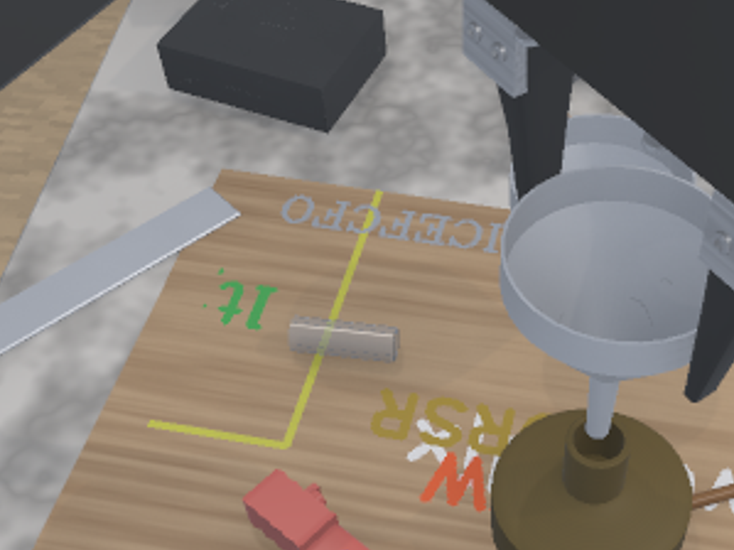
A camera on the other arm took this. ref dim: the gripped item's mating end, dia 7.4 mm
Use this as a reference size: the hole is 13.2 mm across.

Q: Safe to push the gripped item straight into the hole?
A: Yes. It's lined up and straight, so guide it straight in.
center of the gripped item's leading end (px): (597, 429)
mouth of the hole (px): (598, 439)
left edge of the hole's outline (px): (573, 436)
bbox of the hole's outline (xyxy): [573, 418, 624, 461]
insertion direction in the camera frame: [-0.02, 0.59, 0.81]
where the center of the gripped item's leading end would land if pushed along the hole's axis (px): (596, 436)
